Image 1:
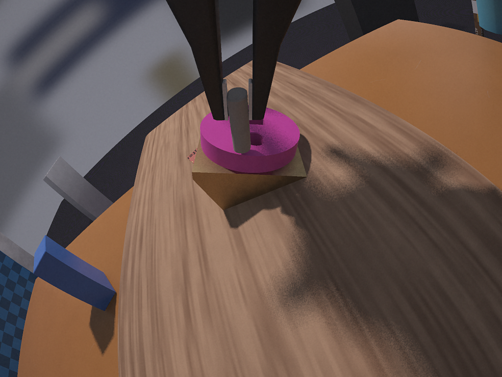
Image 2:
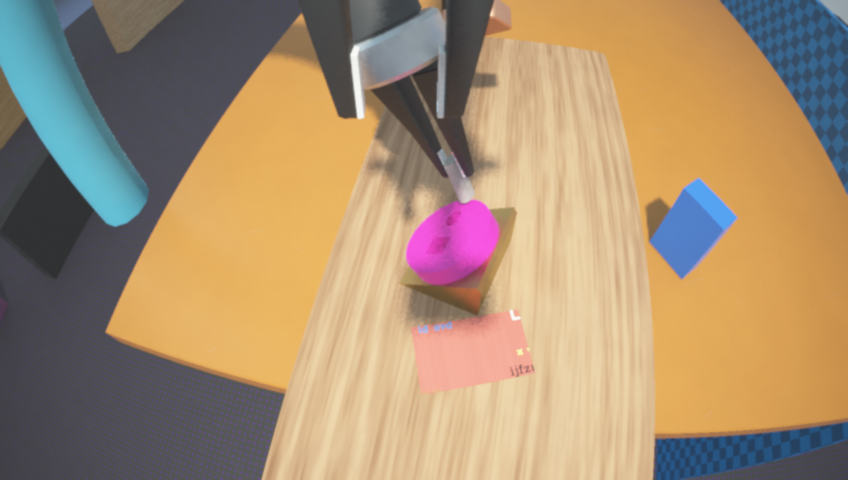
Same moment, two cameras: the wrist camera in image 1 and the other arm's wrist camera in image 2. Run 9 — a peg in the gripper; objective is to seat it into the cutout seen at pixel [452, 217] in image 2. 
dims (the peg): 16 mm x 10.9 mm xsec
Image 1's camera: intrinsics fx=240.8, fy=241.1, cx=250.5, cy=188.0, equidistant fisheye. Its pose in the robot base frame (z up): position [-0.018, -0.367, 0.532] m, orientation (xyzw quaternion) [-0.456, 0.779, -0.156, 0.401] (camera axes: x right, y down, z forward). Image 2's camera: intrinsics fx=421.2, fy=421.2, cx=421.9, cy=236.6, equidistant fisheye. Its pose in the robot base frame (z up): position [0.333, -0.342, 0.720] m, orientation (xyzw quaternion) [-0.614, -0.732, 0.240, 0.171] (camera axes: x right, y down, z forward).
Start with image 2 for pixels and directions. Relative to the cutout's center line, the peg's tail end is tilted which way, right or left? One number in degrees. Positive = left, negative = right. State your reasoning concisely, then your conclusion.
Leading end at x=467, y=197
30 mm back along its center line: x=454, y=167
If it were straight, that would be at x=448, y=170
The difference has a component of 6.7 px right
At about 1.29 px/mm, that's 6.7 / 1.29 = 5.2 mm
Its tail end leans asin(5.2 / 30) = 10° that way, so its leading end points left
Final answer: -10
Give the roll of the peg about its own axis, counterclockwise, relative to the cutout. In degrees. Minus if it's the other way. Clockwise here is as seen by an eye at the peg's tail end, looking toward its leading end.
-2
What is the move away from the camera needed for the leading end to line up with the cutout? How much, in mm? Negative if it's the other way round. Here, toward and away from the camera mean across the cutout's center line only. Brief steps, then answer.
Image 2: leading end at x=467, y=197, cutout at x=452, y=217
Image 1: leading end at x=242, y=145, cutout at x=255, y=138
Let g be the gap along the axis, d the offset away from image 2's camera, and s the offset to the right in image 2
s ≈ 19.0 mm
In image 2 it looks 6.3 mm out along the axis: 0.84 g + 0.54 d - 0.02 s = 6.3
In image 1 it looks -5.6 mm out along the axis: 0.84 g - 0.32 d - 0.43 s = -5.6
Solving: g = 4.9 mm, d = 4.8 mm
Final answer: -4.8
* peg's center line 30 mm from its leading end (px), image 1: x=238, y=105
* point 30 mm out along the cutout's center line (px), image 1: x=259, y=99
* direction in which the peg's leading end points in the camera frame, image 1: [0.05, 0.62, 0.78]
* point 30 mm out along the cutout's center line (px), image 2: x=433, y=191
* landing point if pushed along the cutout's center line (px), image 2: x=470, y=201
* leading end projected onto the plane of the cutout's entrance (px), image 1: x=241, y=152
